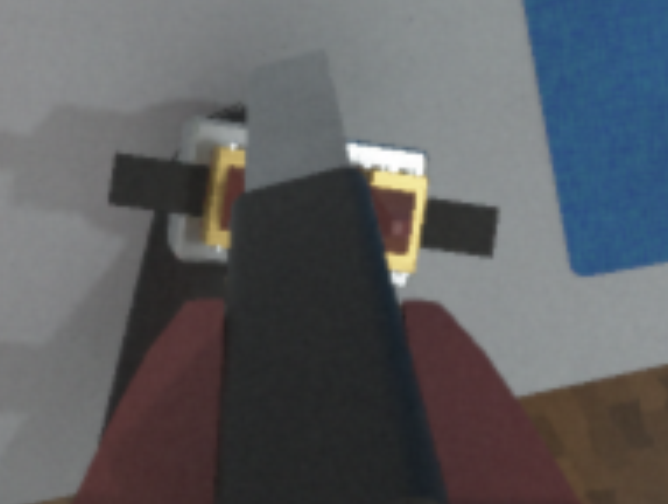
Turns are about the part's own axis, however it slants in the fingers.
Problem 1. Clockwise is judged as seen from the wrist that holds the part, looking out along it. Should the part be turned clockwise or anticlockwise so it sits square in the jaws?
clockwise
